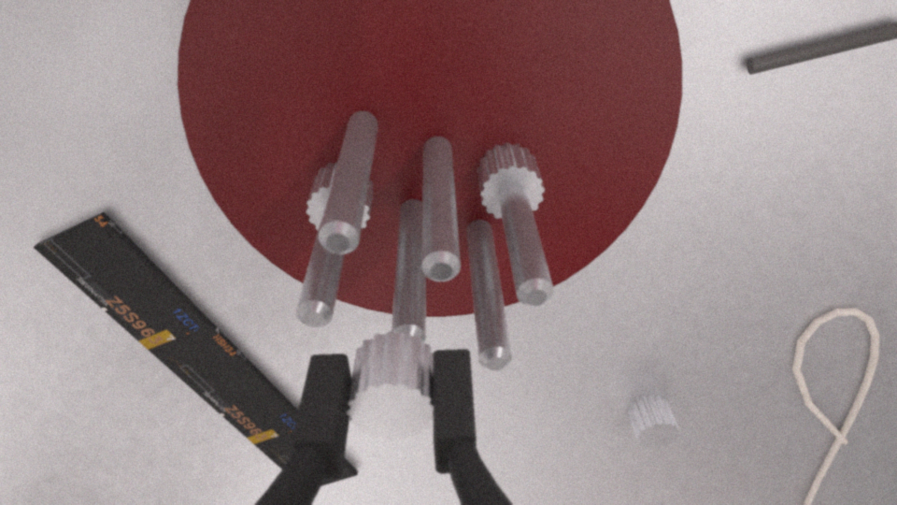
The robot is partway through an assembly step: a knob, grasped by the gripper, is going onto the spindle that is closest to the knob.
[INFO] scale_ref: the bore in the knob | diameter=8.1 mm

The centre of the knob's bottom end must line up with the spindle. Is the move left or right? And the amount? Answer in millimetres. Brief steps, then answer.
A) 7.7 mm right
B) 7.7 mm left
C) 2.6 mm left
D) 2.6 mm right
Leading end at (395, 360), spindle at (408, 342)
Gap along the axis ≈ 6.1 mm
Pushed straight on, it lands at (396, 339)
Its miss has a component of 11.7 px left
Scale that way ≈ 4.56 px/mm
Offset = 11.7 / 4.56 = 2.6 mm
Final answer: D
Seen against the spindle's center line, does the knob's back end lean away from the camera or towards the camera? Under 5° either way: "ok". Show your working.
If it were straight, the knob would be seen about 47° from end-on
It's seen about 47° from end-on
Its back end leans 47 - 47 = 0°
Final answer: ok
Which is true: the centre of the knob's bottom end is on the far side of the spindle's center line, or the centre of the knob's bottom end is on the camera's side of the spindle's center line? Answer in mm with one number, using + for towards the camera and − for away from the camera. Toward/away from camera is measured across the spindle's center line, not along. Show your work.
Leading end at (395, 360), spindle at (408, 342)
Gap along the axis ≈ 6.1 mm
Pushed straight on, it lands at (396, 339)
Its miss has a component of 3.0 px towards the camera
Scale that way ≈ 3.25 px/mm
Offset = 3.0 / 3.25 = 0.9 mm
Final answer: 0.9
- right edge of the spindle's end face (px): (418, 343)
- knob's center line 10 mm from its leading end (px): (392, 398)
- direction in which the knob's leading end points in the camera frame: [-0.02, -0.60, 0.80]
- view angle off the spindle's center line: 45°
